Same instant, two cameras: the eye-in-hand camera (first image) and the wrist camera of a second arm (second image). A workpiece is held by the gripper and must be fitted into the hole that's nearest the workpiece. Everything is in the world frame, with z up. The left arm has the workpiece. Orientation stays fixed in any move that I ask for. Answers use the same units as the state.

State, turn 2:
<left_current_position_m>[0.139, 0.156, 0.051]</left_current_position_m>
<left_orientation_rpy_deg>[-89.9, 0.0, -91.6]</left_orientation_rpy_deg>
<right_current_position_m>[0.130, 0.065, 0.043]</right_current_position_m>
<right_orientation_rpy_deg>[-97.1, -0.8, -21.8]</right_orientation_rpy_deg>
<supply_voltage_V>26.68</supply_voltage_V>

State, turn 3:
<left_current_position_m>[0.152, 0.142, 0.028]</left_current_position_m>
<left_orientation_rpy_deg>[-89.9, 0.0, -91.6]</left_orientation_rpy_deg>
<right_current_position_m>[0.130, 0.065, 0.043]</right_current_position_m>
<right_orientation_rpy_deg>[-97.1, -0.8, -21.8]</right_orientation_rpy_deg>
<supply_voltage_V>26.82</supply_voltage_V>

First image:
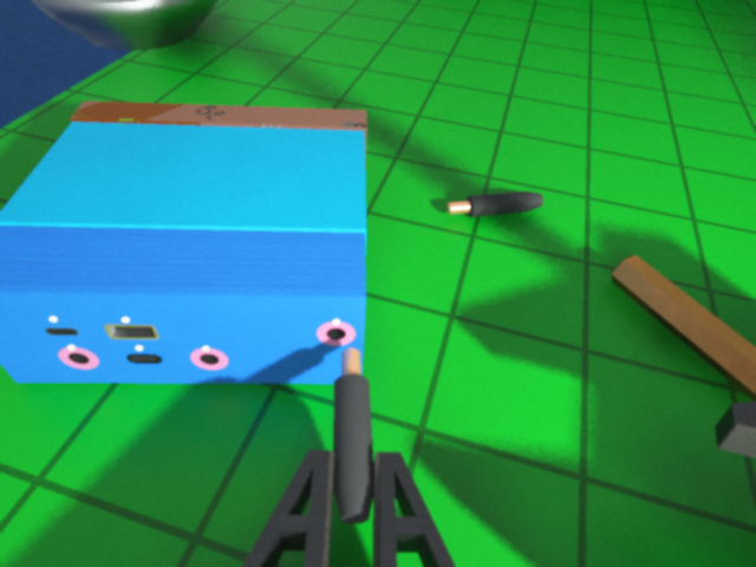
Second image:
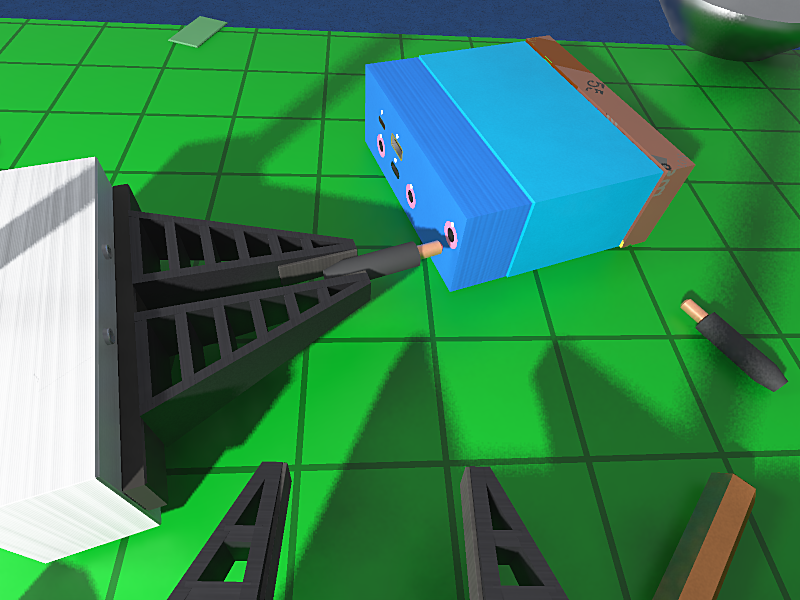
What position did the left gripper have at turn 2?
[0.139, 0.156, 0.051]
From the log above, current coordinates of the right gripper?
[0.130, 0.065, 0.043]
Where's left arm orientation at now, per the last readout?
[-89.9, 0.0, -91.6]
